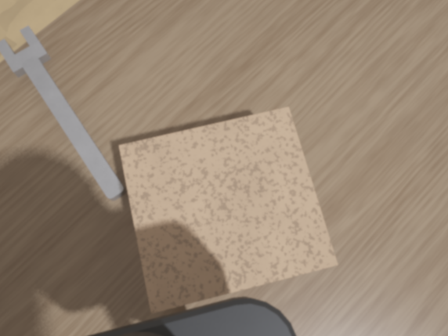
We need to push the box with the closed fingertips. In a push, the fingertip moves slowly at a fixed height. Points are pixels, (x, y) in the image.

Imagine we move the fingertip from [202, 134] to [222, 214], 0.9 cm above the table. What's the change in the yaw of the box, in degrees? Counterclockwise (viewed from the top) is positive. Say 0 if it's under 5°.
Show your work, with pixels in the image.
In the image, it goes mostly down.
The center of mass is at [225, 213]. Projected to the push's height, it's at [225, 218].
The push's line passes through the center of mass.
Pushing down, through the center of mass, slides it with almost no turn.
Answer: 0
